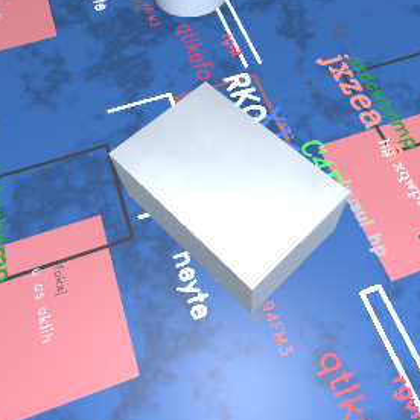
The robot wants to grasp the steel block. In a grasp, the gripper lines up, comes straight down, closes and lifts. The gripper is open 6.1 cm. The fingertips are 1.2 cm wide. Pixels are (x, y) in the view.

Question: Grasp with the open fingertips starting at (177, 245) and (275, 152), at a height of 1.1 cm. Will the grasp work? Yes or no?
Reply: Yes
